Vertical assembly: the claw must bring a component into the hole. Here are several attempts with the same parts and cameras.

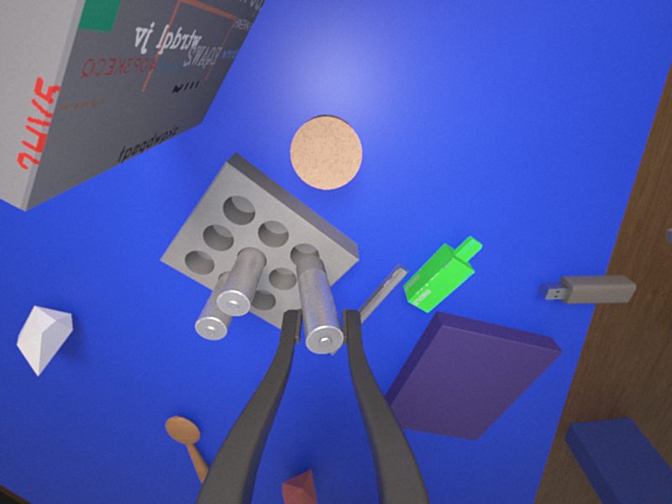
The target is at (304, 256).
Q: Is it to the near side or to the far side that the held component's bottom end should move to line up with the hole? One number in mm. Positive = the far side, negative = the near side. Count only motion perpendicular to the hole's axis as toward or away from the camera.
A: -1.7
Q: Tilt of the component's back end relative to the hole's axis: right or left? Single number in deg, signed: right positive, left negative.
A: 10.2

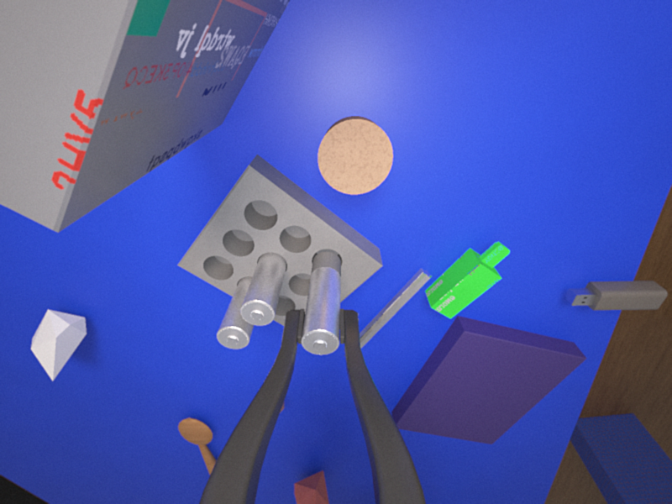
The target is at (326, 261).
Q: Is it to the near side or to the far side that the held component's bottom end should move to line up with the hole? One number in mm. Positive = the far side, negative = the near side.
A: -0.4
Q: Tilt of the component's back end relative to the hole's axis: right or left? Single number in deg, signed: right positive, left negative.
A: -1.1

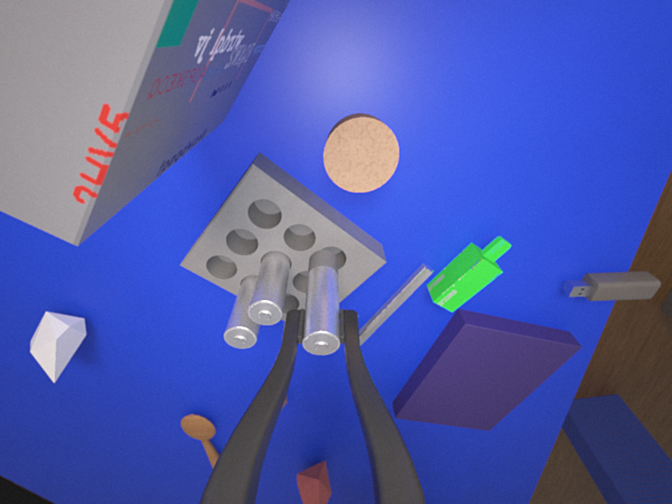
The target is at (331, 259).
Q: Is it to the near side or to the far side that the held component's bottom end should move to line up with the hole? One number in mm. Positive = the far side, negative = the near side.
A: -0.1
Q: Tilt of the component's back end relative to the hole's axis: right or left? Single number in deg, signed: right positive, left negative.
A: -0.4

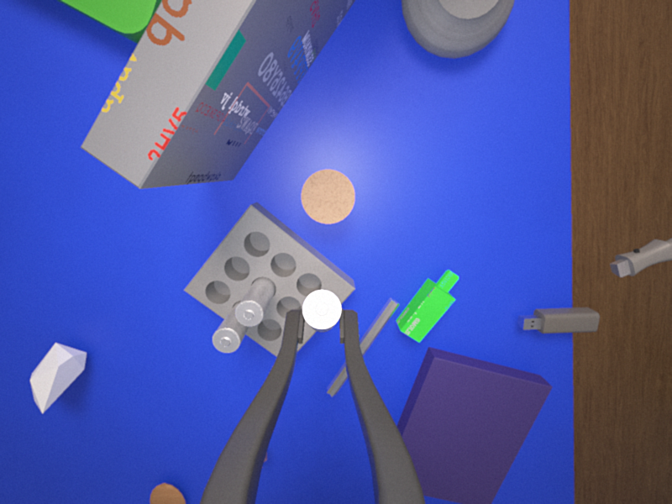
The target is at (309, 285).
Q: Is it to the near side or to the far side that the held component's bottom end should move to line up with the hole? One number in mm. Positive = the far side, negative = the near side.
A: -5.2

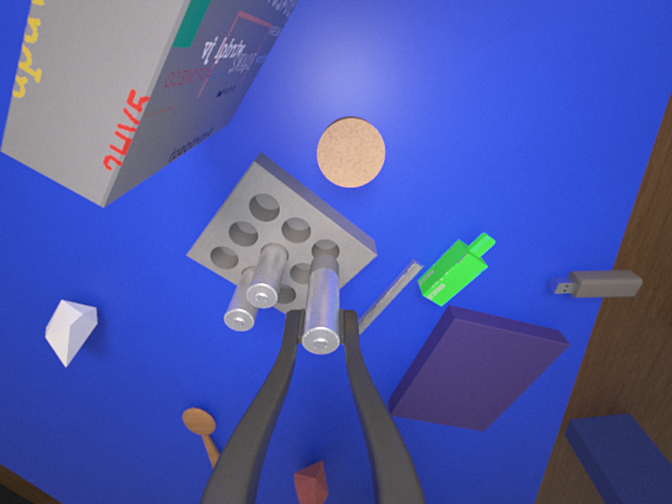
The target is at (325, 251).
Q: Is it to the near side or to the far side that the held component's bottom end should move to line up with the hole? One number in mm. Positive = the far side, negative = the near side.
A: 0.0
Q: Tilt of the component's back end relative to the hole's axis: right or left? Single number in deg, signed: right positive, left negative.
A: 0.0

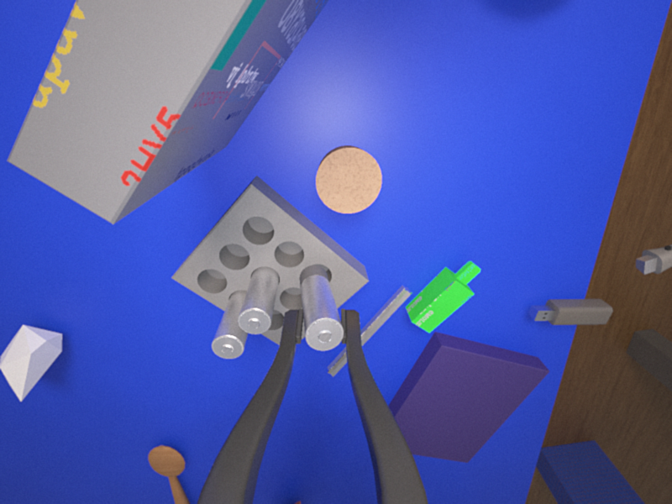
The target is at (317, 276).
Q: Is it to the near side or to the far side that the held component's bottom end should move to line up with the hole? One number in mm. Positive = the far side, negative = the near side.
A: 3.5
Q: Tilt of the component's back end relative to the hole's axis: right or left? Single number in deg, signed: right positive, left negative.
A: 4.9
